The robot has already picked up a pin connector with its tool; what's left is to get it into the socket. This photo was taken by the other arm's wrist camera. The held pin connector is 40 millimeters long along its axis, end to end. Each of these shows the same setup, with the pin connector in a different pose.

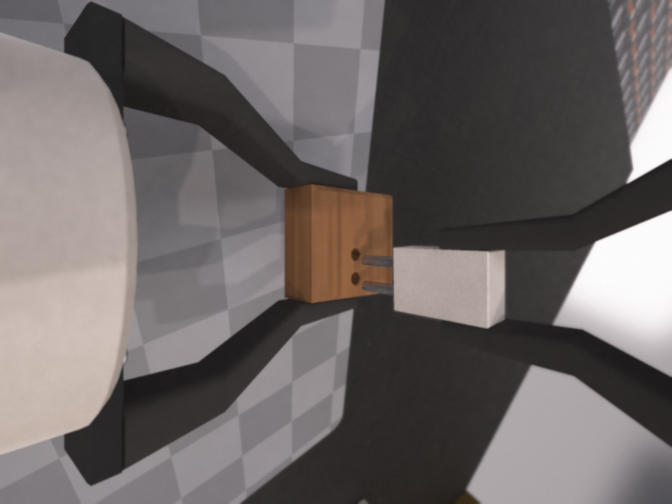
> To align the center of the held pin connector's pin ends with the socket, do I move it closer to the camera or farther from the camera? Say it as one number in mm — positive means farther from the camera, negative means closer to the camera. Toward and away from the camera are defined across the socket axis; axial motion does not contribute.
4.6

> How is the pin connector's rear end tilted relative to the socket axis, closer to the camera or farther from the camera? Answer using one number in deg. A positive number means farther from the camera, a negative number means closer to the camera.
1

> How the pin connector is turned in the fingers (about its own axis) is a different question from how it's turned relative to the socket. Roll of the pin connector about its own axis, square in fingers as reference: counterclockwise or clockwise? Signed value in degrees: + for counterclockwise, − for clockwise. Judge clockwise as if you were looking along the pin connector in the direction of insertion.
0

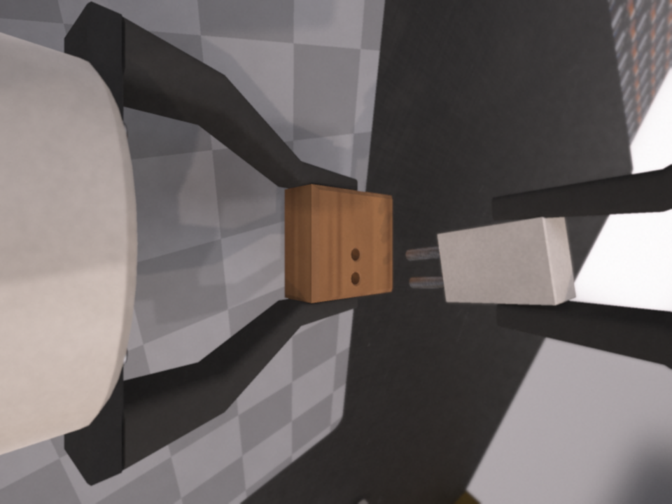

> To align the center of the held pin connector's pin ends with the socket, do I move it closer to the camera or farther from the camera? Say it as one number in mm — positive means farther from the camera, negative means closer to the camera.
-0.3

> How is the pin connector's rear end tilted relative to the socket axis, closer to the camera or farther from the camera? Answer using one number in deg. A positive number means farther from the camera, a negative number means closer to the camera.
-9

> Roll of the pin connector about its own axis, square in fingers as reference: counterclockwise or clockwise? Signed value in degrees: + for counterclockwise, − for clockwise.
-1

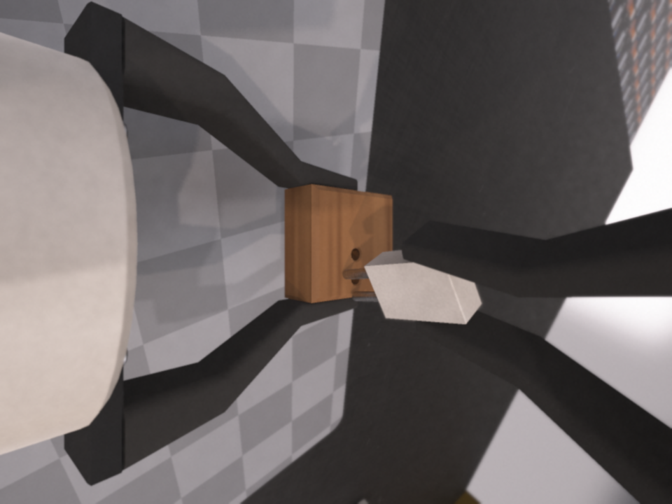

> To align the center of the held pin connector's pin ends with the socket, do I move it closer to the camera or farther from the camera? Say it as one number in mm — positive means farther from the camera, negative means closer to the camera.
3.1

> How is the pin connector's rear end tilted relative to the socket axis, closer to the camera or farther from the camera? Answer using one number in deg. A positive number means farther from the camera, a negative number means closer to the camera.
-3

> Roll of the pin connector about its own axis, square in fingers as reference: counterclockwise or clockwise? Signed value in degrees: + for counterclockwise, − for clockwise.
-8

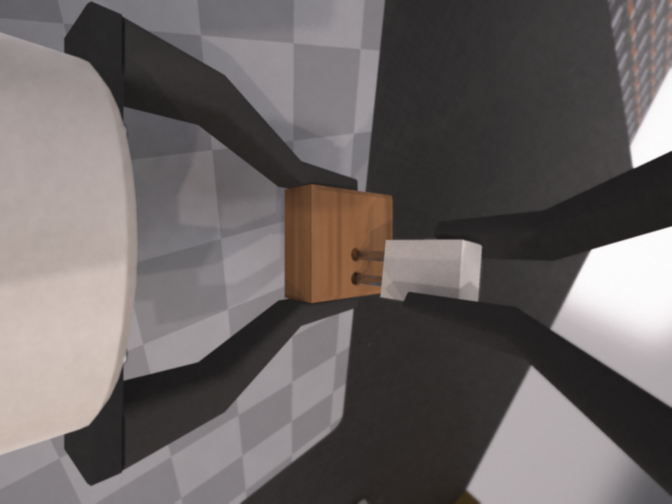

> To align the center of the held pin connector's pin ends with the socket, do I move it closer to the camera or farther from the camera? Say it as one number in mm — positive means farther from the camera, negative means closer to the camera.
-1.7

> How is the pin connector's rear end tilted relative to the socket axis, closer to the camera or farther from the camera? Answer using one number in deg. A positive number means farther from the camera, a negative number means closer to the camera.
-4

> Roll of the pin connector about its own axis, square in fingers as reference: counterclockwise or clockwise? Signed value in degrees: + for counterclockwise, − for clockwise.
28

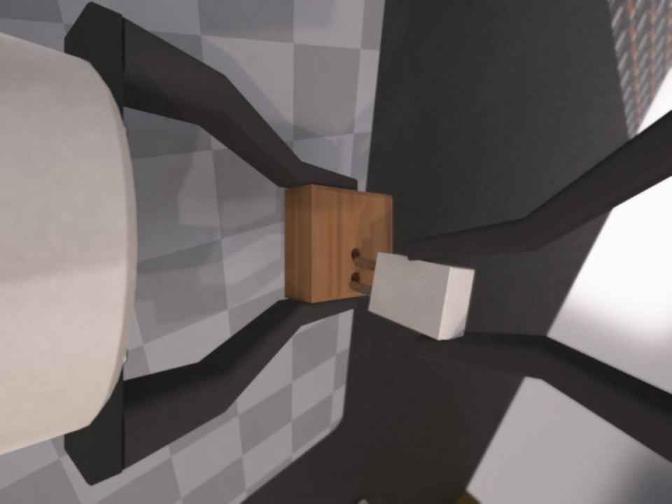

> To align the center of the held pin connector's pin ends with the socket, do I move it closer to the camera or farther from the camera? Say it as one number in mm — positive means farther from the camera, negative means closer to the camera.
1.9

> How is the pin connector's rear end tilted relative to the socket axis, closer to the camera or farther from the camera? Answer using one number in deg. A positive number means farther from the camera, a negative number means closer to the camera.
-8

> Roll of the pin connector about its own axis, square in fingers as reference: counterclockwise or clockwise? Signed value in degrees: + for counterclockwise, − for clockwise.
-8

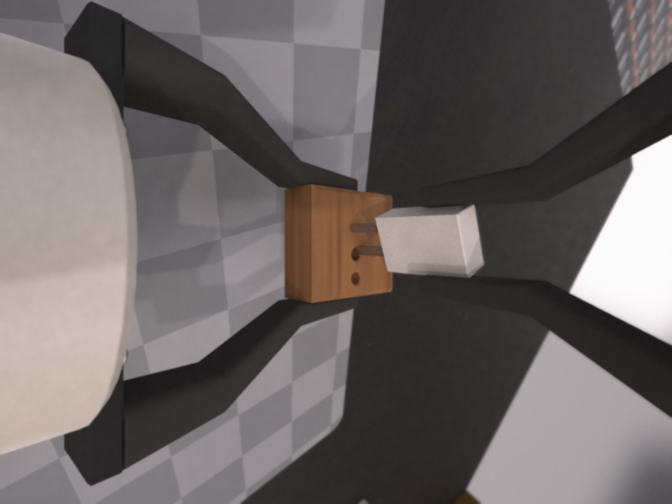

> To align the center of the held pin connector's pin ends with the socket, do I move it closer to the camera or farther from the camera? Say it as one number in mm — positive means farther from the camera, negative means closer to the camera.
0.8

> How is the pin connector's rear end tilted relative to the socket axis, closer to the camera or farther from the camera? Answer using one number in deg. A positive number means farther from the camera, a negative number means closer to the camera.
0

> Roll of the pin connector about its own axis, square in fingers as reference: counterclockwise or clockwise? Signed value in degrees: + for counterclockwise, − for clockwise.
21

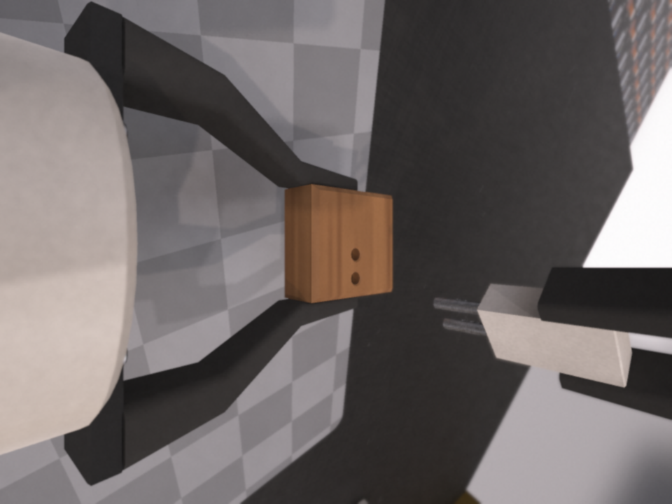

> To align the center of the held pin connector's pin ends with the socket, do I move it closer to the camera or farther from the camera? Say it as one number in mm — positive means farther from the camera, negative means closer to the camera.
-5.0

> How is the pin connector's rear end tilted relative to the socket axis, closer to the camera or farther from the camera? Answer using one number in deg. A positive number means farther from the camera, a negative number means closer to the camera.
0

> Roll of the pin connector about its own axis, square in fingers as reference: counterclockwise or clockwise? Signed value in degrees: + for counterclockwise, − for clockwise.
0

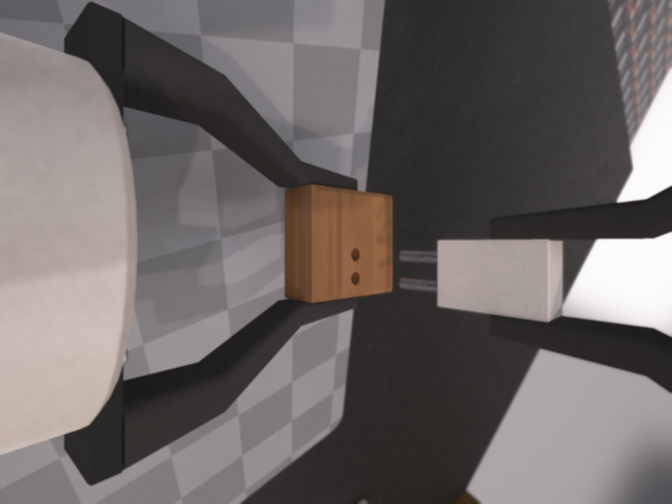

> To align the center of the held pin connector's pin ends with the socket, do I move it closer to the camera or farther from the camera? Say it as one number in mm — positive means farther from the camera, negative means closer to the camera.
0.0

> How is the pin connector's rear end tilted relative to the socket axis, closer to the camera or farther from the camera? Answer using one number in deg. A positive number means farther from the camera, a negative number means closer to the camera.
0

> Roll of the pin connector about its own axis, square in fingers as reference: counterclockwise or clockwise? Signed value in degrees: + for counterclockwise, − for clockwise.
0
